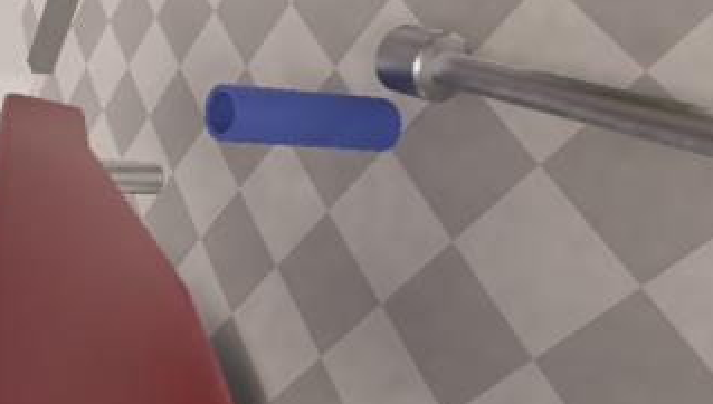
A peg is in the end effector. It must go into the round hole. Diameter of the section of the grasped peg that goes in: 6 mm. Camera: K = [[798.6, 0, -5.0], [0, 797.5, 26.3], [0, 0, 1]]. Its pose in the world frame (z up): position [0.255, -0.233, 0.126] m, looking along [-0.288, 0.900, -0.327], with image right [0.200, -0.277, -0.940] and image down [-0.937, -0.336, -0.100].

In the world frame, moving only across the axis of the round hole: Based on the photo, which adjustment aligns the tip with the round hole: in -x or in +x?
+x
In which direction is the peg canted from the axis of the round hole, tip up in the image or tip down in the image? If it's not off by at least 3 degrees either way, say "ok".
ok
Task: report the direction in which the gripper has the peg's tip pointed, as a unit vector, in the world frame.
[0.00, 0.00, -1.00]
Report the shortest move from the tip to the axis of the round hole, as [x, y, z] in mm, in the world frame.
[15.5, -2.4, 0.0]
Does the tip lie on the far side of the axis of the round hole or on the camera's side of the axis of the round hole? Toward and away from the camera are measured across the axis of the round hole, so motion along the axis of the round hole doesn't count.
far side
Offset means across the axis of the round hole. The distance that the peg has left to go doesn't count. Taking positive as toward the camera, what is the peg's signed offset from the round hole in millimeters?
-8.9 mm
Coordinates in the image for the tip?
(155, 178)
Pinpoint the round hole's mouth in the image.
(221, 112)
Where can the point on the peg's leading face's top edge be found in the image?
(155, 162)
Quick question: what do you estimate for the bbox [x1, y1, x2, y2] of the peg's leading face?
[147, 162, 163, 194]
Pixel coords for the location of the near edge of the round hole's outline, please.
(234, 112)
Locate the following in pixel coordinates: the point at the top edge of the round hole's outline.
(221, 90)
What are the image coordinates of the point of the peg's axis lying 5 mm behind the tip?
(132, 177)
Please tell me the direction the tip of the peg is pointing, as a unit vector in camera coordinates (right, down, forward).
[0.94, 0.10, 0.33]
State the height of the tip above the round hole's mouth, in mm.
7.9
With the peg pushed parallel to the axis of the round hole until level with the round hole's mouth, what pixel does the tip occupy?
(191, 179)
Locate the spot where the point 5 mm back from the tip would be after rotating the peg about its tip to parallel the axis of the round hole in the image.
(132, 177)
